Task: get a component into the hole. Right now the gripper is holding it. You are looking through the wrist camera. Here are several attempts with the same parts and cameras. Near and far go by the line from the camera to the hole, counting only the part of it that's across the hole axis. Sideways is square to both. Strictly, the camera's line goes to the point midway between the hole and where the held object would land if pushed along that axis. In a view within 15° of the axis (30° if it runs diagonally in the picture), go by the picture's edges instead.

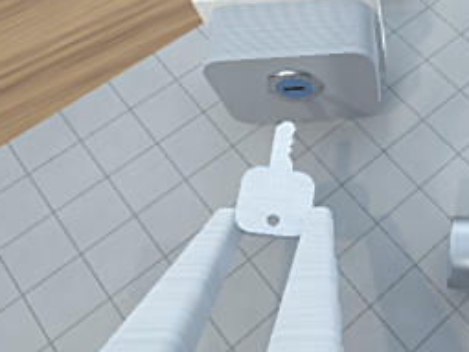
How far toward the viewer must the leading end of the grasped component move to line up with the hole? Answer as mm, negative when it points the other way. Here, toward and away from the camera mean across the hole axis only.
-7.5
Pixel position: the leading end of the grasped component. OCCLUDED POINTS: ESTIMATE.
(288, 123)
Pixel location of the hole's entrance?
(294, 88)

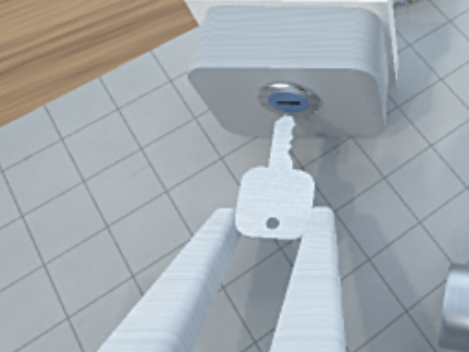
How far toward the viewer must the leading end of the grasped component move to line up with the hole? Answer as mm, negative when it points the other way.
+1.9
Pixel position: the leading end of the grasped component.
(288, 116)
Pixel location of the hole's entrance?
(288, 102)

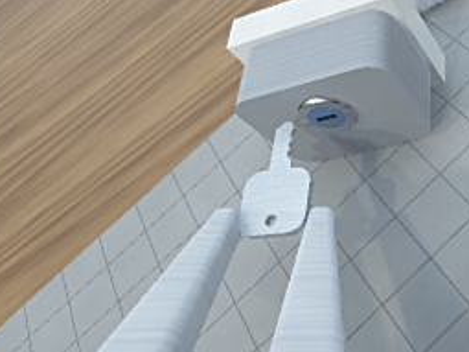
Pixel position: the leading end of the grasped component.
(288, 123)
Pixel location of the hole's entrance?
(326, 117)

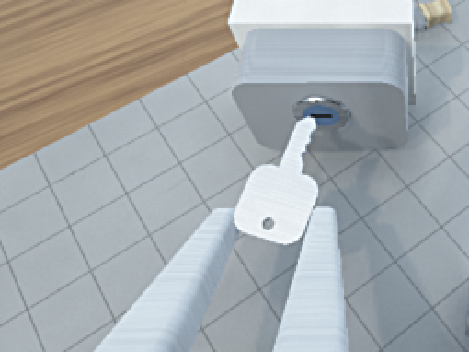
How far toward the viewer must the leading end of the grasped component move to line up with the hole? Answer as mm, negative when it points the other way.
-14.9
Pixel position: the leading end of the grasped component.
(311, 118)
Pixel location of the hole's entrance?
(321, 115)

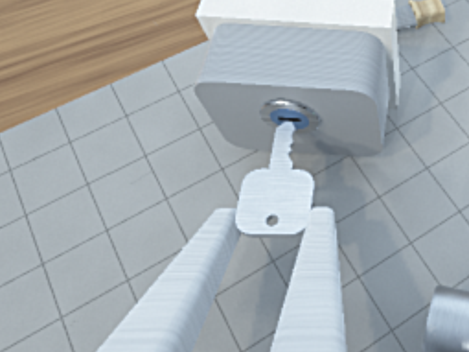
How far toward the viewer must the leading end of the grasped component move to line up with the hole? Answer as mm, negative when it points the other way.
0.0
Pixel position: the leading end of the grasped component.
(288, 123)
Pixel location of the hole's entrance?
(289, 119)

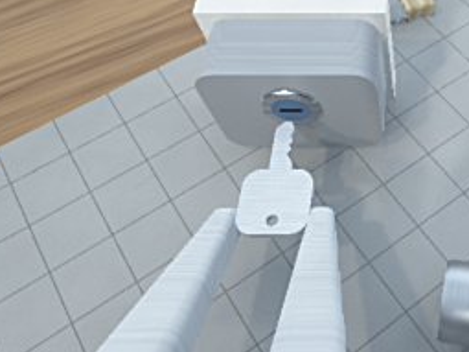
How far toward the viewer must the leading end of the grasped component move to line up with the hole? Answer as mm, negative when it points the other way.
0.0
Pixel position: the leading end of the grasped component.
(288, 123)
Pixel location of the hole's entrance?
(291, 110)

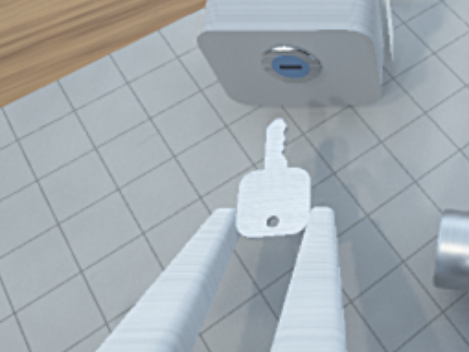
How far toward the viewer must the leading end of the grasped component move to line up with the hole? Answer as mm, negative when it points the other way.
+1.9
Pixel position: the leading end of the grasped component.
(279, 120)
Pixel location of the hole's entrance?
(290, 66)

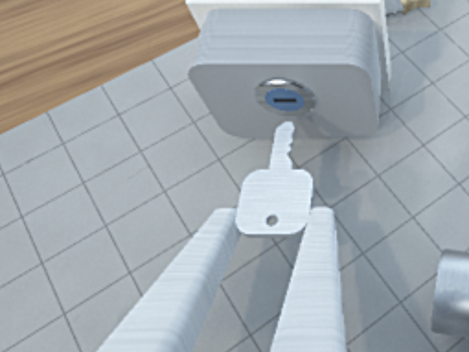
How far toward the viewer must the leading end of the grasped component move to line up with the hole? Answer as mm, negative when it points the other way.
+1.8
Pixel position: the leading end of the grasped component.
(288, 123)
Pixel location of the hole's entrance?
(285, 100)
